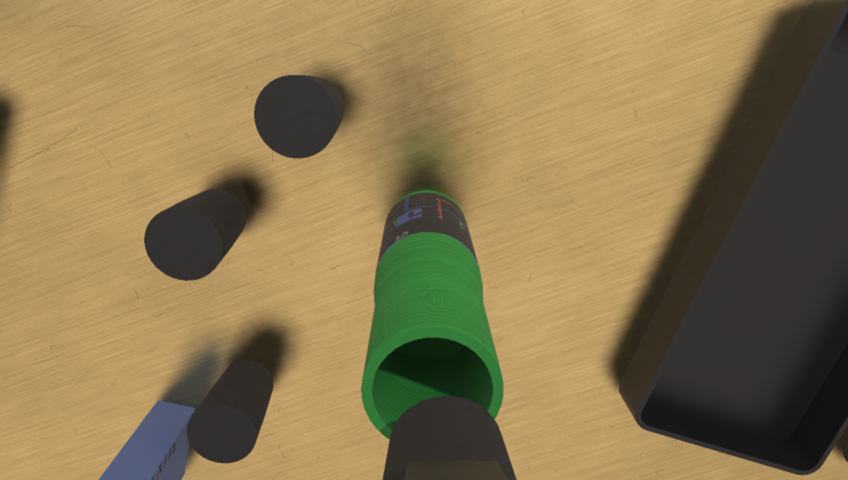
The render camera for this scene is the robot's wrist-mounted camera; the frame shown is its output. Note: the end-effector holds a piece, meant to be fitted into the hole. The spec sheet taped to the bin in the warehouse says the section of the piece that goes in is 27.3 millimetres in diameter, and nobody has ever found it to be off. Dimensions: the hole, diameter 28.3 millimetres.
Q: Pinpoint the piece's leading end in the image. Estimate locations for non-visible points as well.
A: (445, 445)
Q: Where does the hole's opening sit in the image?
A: (432, 391)
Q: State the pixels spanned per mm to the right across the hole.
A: 4.3
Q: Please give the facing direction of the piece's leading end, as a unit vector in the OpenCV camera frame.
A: [-0.01, -0.30, 0.95]
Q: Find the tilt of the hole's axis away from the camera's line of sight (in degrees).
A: 32°
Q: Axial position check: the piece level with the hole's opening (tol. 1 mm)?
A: No
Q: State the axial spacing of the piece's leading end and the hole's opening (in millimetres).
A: 11.8 mm
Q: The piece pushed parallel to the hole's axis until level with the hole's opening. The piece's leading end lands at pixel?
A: (443, 413)
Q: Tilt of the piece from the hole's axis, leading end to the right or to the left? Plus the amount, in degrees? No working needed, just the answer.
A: 0°
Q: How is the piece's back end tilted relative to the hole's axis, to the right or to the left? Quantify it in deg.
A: 0°
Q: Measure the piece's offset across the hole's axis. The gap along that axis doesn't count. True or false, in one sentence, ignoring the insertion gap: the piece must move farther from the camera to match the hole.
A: False, it must not move farther from the camera.
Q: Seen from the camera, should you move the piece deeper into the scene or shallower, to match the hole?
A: Shallower
